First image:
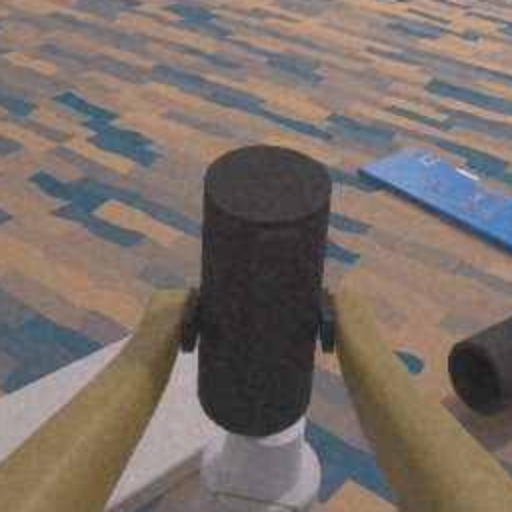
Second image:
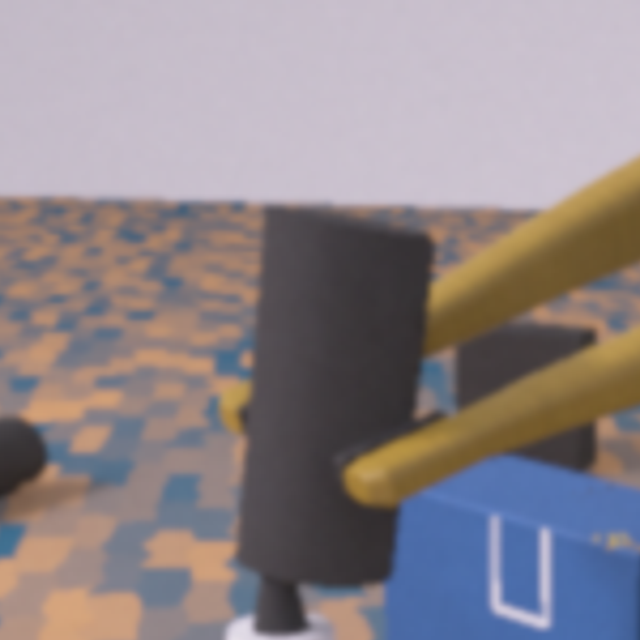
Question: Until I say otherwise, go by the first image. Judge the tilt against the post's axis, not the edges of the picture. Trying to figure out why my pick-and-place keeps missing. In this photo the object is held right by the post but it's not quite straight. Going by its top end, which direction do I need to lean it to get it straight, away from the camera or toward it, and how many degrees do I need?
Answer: Away from the camera, 8.1°
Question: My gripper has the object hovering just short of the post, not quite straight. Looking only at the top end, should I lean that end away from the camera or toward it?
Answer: Away from the camera.
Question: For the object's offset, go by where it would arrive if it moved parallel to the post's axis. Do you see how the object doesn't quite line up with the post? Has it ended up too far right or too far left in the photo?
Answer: It's ended up too far left.
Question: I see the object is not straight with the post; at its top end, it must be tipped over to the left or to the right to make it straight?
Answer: It must be tipped to the right.
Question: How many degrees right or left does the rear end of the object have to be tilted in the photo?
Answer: 2.4° right.
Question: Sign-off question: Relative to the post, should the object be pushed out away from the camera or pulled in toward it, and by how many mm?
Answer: Out away from the camera, 4 mm
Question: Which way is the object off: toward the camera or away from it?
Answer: Toward the camera, 4 mm.
